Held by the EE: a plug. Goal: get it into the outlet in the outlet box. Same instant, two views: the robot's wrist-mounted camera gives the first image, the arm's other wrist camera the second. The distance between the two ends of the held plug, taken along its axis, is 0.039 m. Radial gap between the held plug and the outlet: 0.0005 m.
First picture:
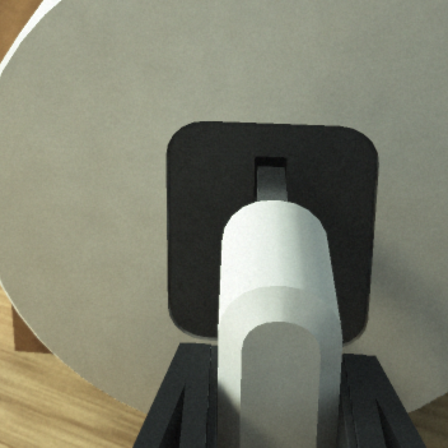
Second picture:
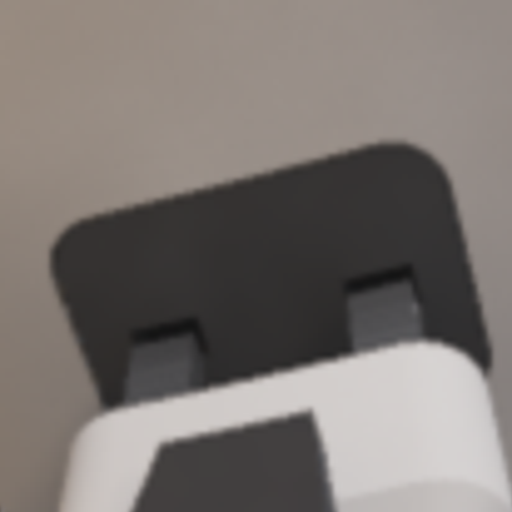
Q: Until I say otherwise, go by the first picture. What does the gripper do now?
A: It's lined up and straight, so push it straight in.
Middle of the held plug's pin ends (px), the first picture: (268, 245)
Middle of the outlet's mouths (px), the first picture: (268, 238)
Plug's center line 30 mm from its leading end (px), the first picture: (275, 384)
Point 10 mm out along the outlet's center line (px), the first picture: (269, 277)
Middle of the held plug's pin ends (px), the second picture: (275, 329)
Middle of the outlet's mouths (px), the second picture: (274, 318)
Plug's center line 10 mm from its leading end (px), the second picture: (276, 387)
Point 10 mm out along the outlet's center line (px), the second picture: (275, 375)
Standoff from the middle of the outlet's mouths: 1.9 mm
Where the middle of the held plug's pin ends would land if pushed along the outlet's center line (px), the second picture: (274, 318)
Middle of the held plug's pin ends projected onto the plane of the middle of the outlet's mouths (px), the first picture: (268, 238)
